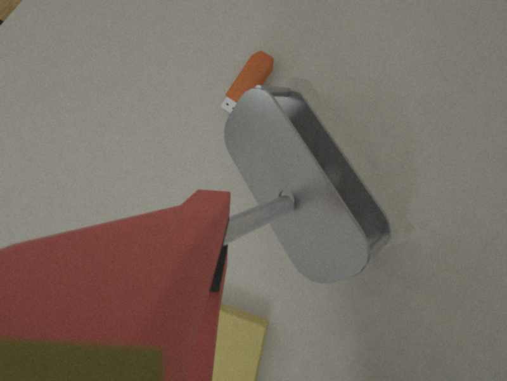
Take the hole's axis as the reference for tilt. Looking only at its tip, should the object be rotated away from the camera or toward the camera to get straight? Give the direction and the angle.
Toward the camera, 5°
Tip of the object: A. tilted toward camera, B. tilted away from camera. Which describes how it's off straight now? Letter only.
B
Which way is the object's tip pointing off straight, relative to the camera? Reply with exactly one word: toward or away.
away
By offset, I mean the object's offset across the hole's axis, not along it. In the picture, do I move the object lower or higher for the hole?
Move it higher in the picture.
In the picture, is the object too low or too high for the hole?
It's too low in the picture.
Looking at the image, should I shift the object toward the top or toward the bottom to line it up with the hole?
Shift it toward the top of the image.
